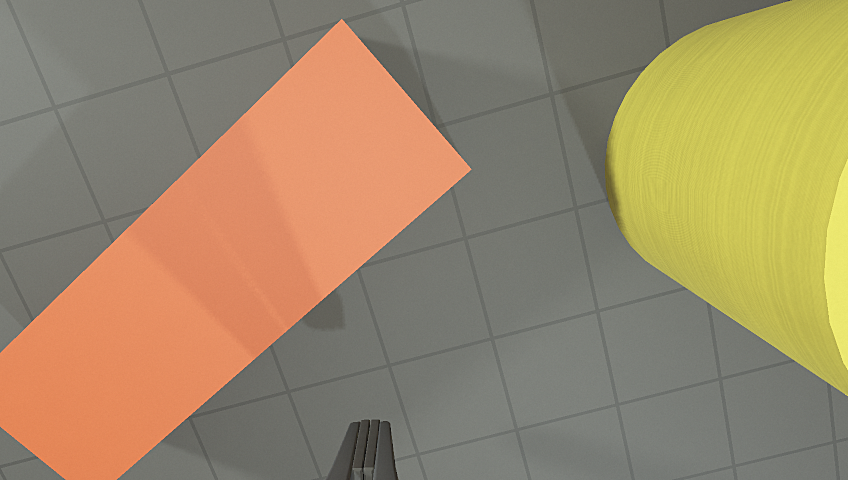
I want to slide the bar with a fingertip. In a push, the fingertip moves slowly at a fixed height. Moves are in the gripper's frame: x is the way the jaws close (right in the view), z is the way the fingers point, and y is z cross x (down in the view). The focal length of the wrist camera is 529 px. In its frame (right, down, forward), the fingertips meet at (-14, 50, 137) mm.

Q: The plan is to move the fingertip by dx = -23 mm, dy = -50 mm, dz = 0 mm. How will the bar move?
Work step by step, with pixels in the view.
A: The push goes from (371, 432) to (264, 245).
In the view, it goes mostly up.
The center of mass is at (224, 269). Projected to the push's height, it's at (212, 278).
The push's line passes right of the center of mass.
Pushing up, right of the center of mass, turns it counterclockwise.
Answer: It slides, and turns counterclockwise by about 20° (seen from above).
